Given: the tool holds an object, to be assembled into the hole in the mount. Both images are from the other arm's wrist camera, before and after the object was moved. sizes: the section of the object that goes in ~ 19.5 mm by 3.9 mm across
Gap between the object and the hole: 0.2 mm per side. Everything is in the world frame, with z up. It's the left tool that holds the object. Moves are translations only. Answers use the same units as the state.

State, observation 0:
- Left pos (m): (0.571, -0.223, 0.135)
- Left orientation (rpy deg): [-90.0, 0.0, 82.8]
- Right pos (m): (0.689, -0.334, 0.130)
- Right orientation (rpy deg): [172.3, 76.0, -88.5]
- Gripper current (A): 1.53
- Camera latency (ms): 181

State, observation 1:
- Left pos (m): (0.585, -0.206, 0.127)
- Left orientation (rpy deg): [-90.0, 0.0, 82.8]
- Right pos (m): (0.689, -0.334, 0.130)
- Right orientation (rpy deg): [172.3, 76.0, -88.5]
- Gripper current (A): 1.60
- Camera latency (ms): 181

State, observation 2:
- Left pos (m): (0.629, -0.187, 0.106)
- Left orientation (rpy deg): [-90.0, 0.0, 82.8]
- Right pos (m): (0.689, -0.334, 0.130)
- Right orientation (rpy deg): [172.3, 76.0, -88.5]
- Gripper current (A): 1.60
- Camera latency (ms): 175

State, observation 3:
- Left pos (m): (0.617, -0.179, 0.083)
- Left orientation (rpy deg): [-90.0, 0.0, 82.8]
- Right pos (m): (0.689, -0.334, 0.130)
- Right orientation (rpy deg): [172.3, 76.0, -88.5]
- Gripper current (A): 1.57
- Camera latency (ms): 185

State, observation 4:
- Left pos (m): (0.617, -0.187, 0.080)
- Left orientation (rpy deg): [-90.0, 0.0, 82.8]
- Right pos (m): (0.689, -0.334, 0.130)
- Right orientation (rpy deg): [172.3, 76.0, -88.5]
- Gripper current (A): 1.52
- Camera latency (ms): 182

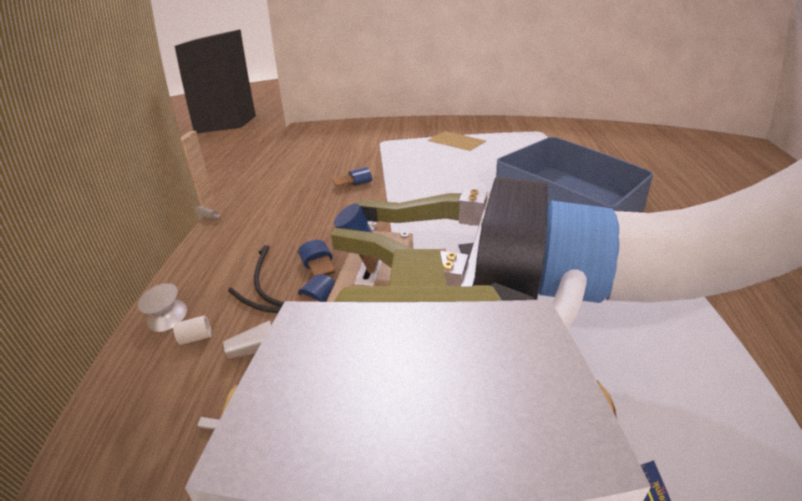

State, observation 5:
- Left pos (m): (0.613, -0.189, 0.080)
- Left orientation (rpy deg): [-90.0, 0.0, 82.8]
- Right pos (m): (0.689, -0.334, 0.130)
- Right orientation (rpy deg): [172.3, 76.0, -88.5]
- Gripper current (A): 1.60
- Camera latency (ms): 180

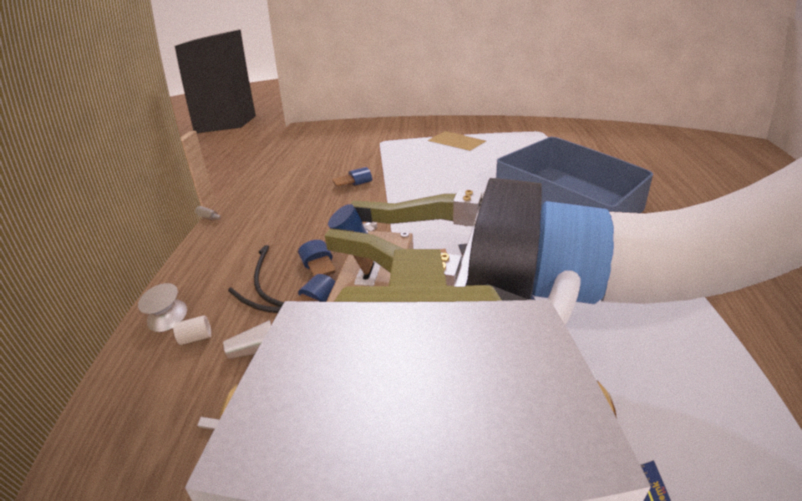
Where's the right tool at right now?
(0.689, -0.334, 0.130)
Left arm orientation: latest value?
[-90.0, 0.0, 82.8]
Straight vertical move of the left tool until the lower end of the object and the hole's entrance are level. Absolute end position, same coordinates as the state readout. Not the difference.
(0.613, -0.189, 0.078)
